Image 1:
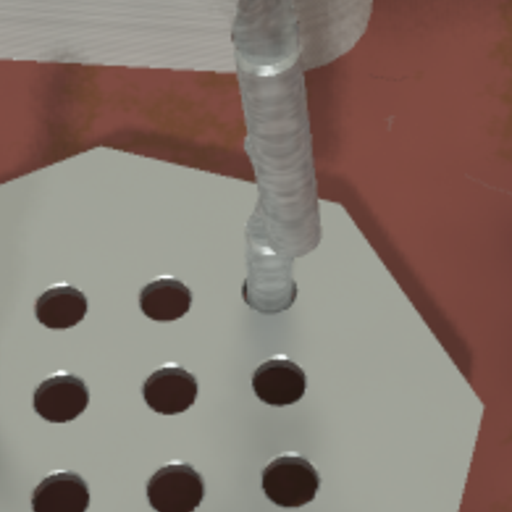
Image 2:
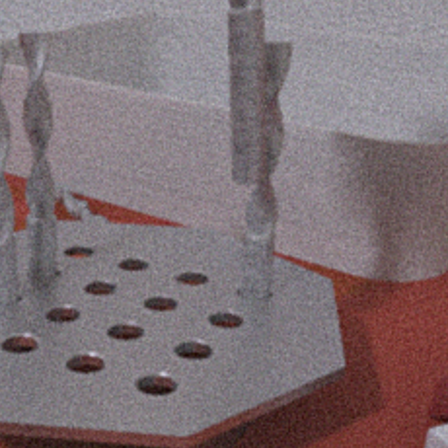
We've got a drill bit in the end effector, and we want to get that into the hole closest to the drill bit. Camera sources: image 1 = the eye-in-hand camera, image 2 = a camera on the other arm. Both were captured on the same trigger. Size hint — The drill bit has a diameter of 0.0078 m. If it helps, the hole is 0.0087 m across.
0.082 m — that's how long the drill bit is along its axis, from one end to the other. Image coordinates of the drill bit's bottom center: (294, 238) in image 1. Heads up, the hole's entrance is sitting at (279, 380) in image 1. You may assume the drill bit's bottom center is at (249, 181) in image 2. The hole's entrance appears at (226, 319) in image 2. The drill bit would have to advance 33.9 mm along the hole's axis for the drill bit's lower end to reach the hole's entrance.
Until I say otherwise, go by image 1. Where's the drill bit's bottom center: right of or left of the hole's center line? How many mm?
right, 2 mm

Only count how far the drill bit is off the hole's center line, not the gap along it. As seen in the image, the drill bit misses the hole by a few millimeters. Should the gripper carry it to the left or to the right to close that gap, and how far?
To the left, 2 mm

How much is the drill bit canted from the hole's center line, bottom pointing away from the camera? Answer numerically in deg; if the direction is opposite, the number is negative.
0

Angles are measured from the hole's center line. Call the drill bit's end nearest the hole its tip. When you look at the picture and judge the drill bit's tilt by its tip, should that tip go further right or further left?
The tip should go further left.

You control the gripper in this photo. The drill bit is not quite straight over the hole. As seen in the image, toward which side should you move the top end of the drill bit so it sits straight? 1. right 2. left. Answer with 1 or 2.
1

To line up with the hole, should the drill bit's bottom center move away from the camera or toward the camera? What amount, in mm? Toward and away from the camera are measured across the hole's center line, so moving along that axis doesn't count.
toward, 3 mm

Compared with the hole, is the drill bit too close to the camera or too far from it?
Too far
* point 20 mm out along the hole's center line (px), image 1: (280, 312)
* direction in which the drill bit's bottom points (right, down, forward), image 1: [0.13, 0.55, 0.82]
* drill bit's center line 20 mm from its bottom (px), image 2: (247, 90)
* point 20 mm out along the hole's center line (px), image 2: (231, 241)
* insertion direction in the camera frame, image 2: [0.00, 0.88, 0.47]
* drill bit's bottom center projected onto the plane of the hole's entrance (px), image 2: (239, 316)
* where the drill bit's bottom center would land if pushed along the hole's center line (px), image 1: (290, 363)
